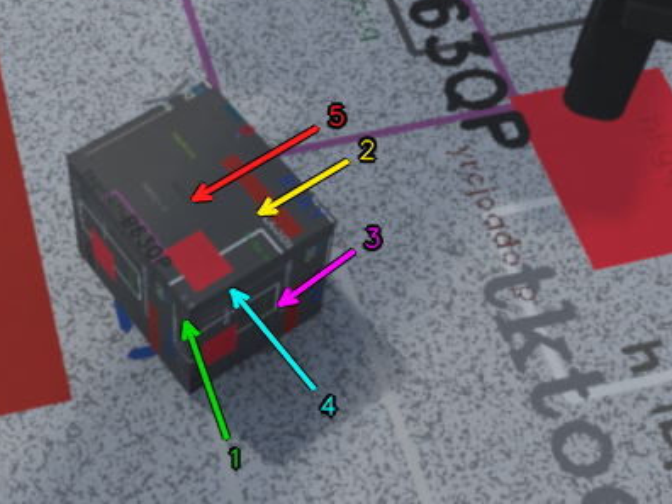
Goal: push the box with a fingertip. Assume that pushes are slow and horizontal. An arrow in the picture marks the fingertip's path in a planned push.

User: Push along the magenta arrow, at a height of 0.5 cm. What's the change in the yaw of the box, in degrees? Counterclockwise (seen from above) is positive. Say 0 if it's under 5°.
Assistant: -30
